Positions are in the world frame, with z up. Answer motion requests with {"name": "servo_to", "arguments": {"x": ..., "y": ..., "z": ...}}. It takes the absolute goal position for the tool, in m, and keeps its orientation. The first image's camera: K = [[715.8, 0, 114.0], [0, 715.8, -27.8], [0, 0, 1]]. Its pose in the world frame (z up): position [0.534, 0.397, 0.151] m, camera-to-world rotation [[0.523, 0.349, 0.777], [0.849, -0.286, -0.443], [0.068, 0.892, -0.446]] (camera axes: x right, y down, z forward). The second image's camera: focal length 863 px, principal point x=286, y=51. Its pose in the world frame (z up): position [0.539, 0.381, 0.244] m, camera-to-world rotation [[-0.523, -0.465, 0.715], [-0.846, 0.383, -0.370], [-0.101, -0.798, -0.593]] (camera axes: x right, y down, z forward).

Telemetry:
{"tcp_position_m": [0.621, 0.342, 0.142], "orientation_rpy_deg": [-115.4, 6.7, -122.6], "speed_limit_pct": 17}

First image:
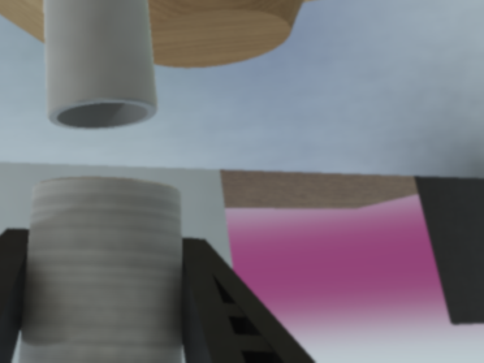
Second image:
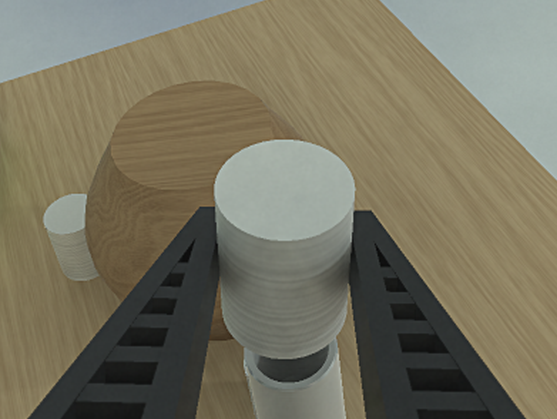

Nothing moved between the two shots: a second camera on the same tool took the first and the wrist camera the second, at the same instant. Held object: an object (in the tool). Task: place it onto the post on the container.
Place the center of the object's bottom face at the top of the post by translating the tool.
{"name": "servo_to", "arguments": {"x": 0.620, "y": 0.343, "z": 0.133}}

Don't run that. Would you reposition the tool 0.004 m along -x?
{"name": "servo_to", "arguments": {"x": 0.617, "y": 0.342, "z": 0.142}}
